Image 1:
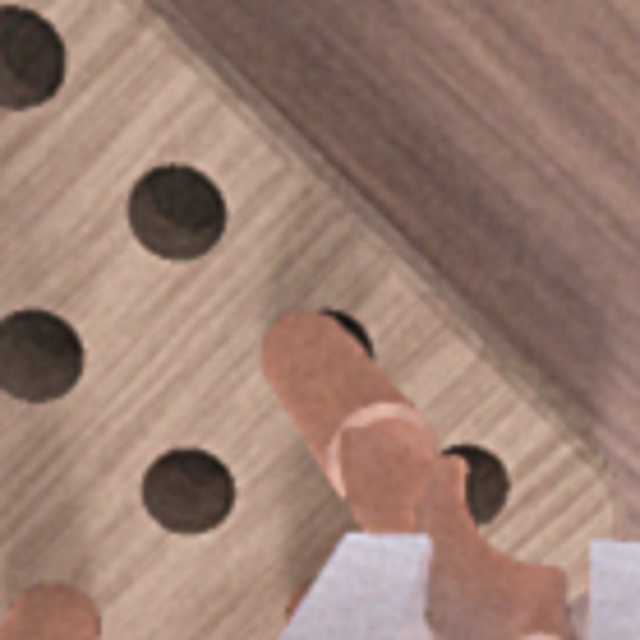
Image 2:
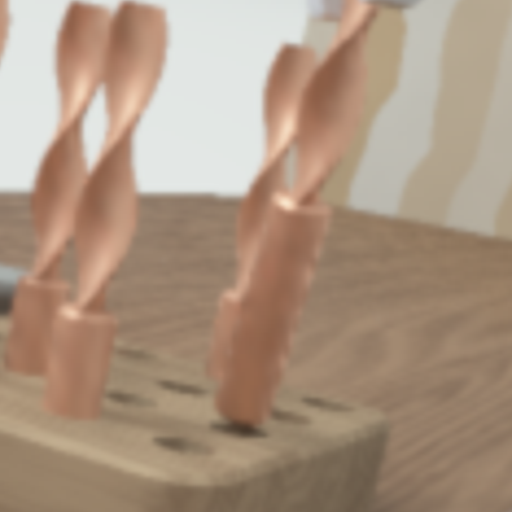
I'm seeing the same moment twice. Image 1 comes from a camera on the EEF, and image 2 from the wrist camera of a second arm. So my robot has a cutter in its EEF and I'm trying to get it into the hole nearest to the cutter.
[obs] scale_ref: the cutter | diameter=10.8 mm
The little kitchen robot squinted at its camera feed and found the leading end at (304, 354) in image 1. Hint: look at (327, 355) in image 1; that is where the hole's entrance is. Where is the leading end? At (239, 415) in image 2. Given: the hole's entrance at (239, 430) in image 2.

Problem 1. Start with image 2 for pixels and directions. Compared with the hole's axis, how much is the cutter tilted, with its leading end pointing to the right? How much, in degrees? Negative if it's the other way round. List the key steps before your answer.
Leading end at (239, 415)
50 mm back along its center line: (317, 152)
If it were straight, that would be at (299, 142)
The difference has a component of 19.8 px to the right
At about 5.82 px/mm, that's 19.8 / 5.82 = 3.4 mm
Its rear end leans asin(3.4 / 50) = 4° that way, so its leading end points to the left
Answer: -4
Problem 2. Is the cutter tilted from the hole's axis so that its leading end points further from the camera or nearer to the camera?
Further
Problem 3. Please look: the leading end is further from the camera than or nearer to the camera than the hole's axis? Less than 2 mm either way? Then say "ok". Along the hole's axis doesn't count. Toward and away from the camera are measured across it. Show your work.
Image 2: leading end at (239, 415), hole at (239, 430)
Image 1: leading end at (304, 354), hole at (327, 355)
Let g be the gap along the axis, d the offset away from image 2's camera, and s the offset to the right in image 2
s ≈ -0.4 mm
In image 2 it looks 2.7 mm out along the axis: 0.98 g + 0.2 d = 2.7
In image 1 it looks -2.6 mm across the axis (right is positive): -0.92 d + 0.38 s = -2.6
Solving: g = 2.2 mm, d = 2.7 mm
Answer: Further
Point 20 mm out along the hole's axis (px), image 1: (327, 400)
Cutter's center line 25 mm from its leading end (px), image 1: (349, 413)
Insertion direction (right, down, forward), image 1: [-0.16, -0.30, 0.94]
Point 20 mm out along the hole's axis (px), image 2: (262, 324)
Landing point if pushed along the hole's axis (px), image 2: (237, 426)
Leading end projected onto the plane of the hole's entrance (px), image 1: (305, 350)
